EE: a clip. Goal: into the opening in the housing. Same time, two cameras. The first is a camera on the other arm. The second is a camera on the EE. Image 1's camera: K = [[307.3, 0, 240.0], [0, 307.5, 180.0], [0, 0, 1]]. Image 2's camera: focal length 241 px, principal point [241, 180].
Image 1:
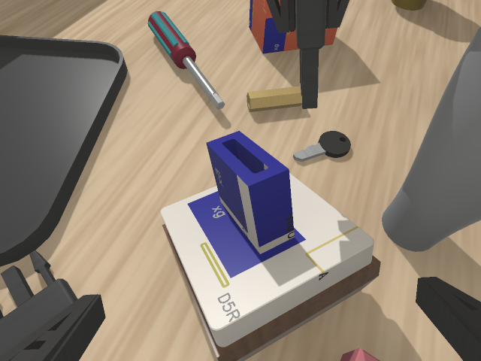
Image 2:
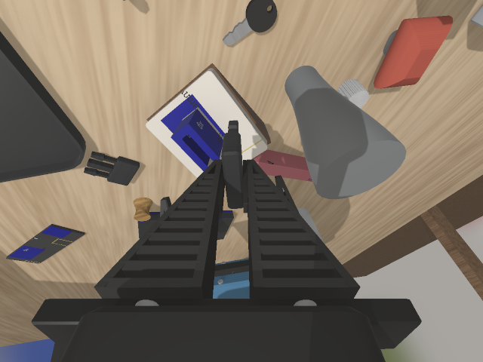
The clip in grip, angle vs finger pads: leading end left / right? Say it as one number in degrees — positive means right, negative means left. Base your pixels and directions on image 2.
0
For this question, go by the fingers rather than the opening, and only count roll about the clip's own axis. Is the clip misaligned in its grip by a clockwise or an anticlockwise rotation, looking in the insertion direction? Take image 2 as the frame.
Anticlockwise
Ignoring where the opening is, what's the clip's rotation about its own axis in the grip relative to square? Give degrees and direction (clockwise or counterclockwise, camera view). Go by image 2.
4° counterclockwise
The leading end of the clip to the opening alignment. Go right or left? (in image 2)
Left
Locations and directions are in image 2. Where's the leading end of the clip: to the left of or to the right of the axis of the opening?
Right
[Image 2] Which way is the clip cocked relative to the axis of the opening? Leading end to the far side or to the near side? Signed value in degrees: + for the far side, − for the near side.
-2
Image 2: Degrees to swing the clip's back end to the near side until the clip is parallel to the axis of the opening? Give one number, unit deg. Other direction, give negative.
2
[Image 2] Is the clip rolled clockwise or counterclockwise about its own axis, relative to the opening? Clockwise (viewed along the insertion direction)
Clockwise
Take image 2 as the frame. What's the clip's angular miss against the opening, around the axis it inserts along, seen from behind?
33 degrees clockwise
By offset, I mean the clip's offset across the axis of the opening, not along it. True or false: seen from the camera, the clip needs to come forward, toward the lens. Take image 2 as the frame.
False
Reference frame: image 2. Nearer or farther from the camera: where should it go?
farther
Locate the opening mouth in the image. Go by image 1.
[242, 154]
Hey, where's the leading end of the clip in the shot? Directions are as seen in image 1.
[307, 93]
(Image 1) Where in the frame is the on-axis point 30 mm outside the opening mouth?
[229, 76]
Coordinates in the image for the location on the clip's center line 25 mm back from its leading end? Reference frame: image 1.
[308, 20]
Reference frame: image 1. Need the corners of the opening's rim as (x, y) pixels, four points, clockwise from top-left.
[221, 143], [233, 138], [269, 168], [254, 174]
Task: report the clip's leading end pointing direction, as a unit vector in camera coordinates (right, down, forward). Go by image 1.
[0.13, 0.78, 0.62]
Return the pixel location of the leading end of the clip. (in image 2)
[235, 141]
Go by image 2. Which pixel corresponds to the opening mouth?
[200, 153]
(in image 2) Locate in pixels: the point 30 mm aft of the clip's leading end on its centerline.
[234, 171]
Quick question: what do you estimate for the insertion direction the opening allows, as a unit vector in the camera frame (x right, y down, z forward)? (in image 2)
[0.04, -0.57, 0.82]
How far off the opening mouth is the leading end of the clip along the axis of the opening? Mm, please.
15.7 mm
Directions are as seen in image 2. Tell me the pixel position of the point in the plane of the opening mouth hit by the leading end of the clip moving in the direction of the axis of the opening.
[236, 130]
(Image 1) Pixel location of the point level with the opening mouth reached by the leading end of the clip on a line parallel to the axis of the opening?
[309, 130]
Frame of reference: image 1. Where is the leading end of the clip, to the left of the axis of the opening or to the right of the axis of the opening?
Right
